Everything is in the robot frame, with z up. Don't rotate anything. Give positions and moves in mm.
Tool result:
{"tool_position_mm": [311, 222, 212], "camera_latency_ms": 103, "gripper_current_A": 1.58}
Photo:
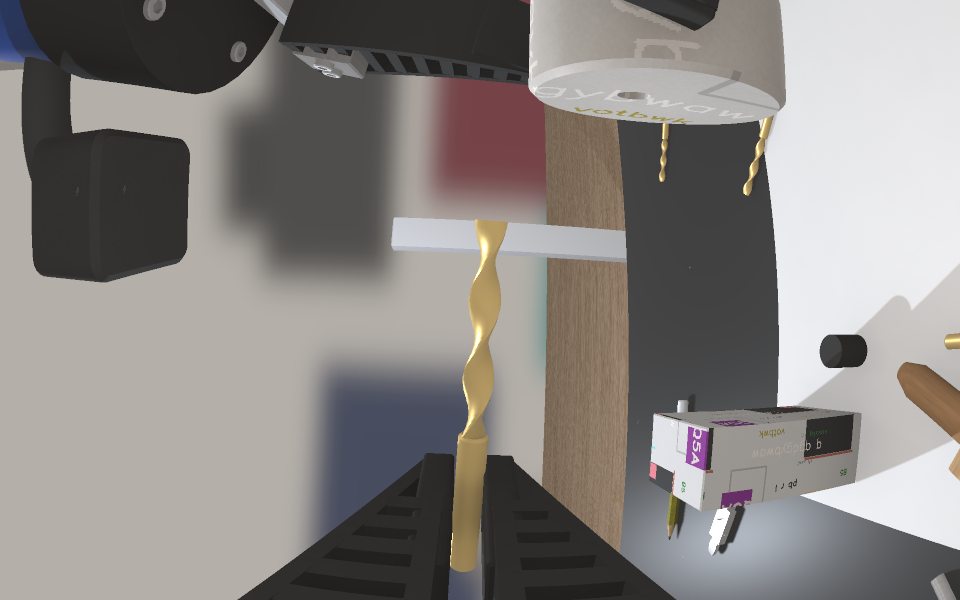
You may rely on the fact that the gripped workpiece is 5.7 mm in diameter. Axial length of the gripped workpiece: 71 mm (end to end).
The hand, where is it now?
[311, 222, 212]

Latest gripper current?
1.58 A
